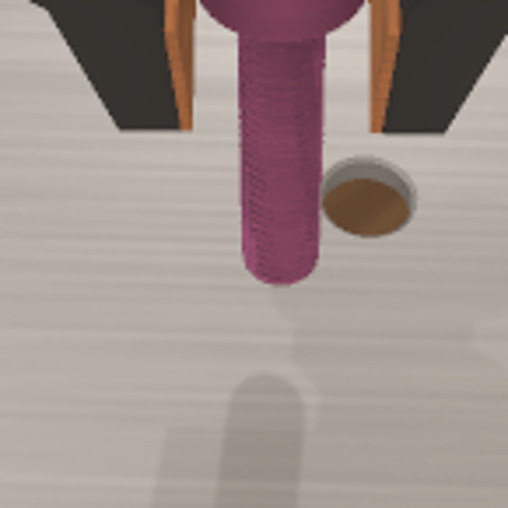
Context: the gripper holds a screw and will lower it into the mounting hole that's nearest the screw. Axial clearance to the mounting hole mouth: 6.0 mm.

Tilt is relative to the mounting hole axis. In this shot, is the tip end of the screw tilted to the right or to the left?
It's tilted to the right.
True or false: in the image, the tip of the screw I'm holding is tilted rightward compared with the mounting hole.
True
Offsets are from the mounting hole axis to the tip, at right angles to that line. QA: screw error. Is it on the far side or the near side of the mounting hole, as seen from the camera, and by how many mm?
Near side, 10.7 mm
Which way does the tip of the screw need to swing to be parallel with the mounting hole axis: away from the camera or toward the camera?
away
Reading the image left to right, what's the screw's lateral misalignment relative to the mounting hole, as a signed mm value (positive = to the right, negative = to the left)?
-6.4 mm
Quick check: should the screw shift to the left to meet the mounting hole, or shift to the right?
It should shift to the right.
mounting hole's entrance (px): (367, 196)
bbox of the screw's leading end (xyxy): [242, 224, 318, 287]
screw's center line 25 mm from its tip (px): (281, 33)
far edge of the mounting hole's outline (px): (370, 160)
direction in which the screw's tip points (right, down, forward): [0.03, 0.70, 0.71]
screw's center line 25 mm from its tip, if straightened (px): (293, 42)
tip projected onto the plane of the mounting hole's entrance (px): (277, 298)
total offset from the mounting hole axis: 12.4 mm
